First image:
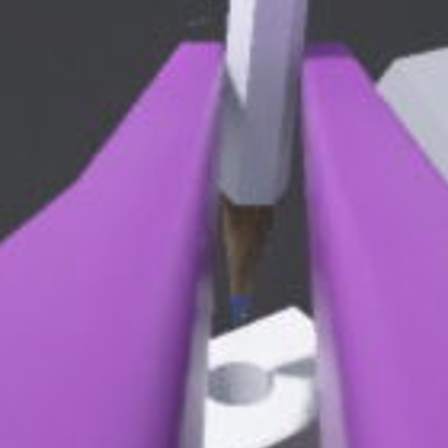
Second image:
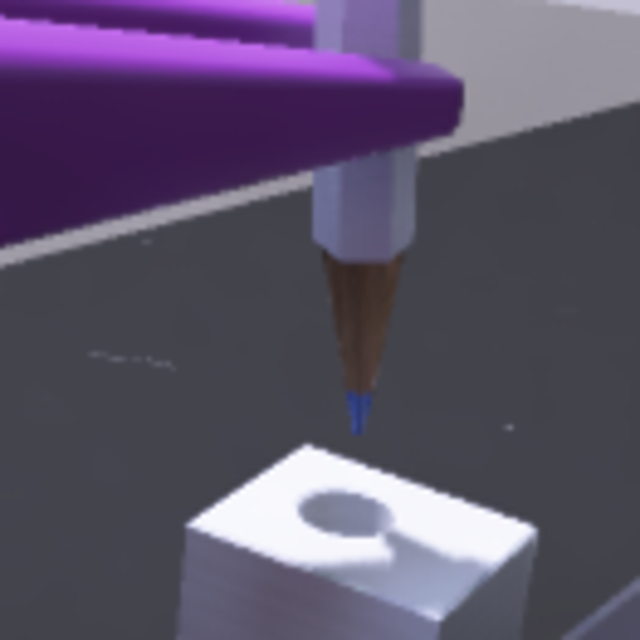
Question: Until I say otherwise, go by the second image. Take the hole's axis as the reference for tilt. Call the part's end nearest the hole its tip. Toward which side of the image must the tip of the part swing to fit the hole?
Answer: Left
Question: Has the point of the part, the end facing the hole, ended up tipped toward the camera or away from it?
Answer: Away from it
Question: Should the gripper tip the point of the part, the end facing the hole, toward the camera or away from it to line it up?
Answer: Toward the camera
